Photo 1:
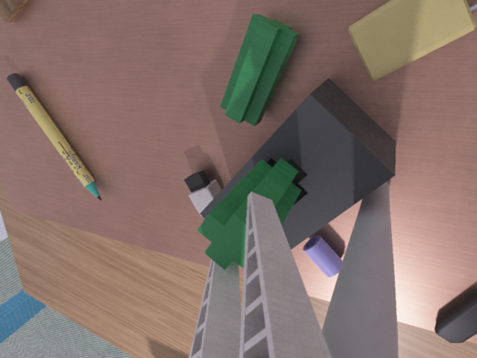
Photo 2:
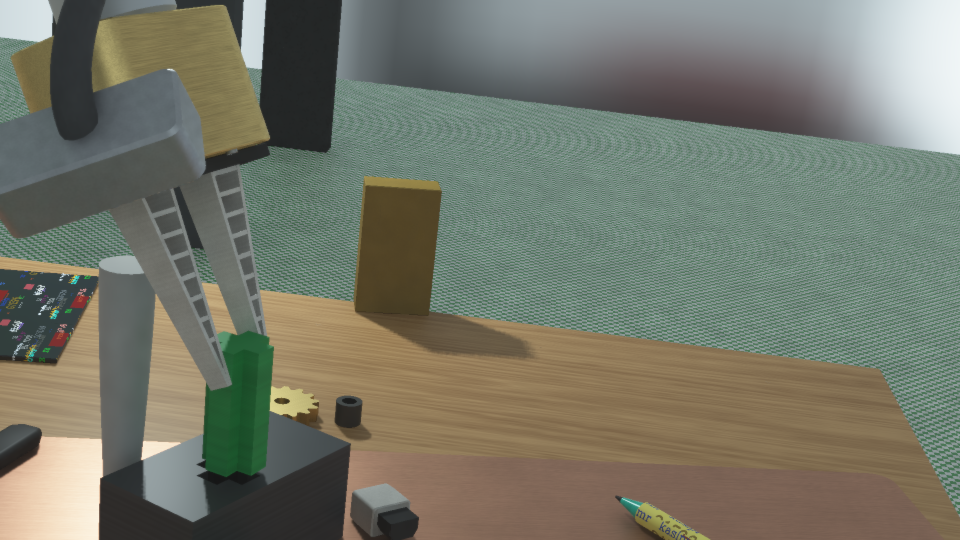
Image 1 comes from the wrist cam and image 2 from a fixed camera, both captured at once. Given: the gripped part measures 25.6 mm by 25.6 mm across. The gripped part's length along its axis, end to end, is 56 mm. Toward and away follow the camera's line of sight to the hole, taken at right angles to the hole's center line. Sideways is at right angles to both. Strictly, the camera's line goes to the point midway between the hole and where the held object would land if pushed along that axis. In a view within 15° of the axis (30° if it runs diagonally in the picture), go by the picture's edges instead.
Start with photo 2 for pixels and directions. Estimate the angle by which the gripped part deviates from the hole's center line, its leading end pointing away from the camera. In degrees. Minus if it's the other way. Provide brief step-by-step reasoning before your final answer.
Leading end at x=233, y=462
50 mm back along its center line: x=240, y=355
If it were straight, that would be at x=240, y=355
The difference has a component of 0.0 px away from the camera
At about 0.92 px/mm, that's 0.0 / 0.92 = 0.0 mm
Its rear end leans asin(0.0 / 50) = 0° that way
So: 0
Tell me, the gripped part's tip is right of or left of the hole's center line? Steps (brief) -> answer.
Leading end at x=233, y=462, hole at x=228, y=470
Gap along the axis ≈ 4.8 mm
Pushed straight in, it lands at x=233, y=472
Its miss has a component of 5.3 px right
Scale that way ≈ 2.35 px/mm
Offset = 5.3 / 2.35 = 2.3 mm
So: Right
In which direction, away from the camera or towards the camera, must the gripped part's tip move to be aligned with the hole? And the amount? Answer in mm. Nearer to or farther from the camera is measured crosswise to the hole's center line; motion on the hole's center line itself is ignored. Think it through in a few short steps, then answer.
Photo 2: leading end at x=233, y=462, hole at x=228, y=470
Photo 1: leading end at x=275, y=181, hole at x=282, y=182
Let g be the gap along the axis, d the offset away from photo 2's camera, and s the offset to the right in photo 2
s ≈ 2.3 mm
In photo 2 it looks 3.3 mm out along the axis: 0.89 g + 0.46 d = 3.3
In photo 1 it looks -3.0 mm across the axis (right is positive): 0.51 d - 0.86 s = -3.0
Solving: g = 4.7 mm, d = -2.0 mm
So: 2.0 mm away
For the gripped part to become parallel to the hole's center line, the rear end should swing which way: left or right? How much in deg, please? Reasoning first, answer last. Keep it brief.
Leading end at x=233, y=462
50 mm back along its center line: x=240, y=355
If it were straight, that would be at x=240, y=355
The difference has a component of 0.0 px right
At about 2.42 px/mm, that's 0.0 / 2.42 = 0.0 mm
Its rear end leans asin(0.0 / 50) = 0° that way
So: 0°
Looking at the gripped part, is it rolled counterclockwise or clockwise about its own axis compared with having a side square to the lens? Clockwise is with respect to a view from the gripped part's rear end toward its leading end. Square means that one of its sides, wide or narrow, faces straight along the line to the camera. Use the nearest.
Clockwise
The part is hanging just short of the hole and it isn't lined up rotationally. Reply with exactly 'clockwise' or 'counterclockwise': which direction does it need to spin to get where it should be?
clockwise
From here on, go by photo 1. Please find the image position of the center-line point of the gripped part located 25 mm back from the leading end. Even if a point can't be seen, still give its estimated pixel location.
x=258, y=204
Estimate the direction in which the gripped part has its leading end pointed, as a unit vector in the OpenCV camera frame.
[0.41, -0.41, 0.81]
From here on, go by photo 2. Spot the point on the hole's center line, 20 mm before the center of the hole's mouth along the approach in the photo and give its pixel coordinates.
x=230, y=428
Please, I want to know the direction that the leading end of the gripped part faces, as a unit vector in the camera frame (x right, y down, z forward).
[-0.11, 0.94, 0.31]
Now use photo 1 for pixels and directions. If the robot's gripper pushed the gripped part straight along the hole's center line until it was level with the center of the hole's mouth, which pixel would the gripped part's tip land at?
x=278, y=177
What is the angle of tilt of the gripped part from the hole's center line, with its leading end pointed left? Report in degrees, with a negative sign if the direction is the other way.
0
